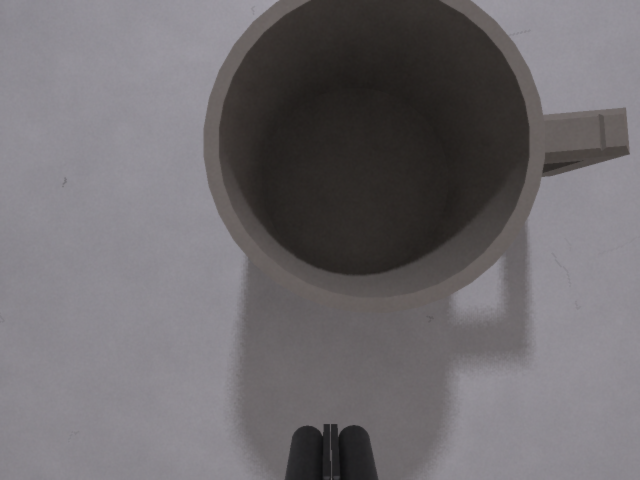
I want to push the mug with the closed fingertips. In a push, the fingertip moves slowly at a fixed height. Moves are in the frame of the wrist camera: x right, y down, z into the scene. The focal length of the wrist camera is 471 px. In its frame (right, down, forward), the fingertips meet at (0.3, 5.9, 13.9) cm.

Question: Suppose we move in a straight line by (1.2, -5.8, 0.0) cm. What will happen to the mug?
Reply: It slides along with almost no turn.
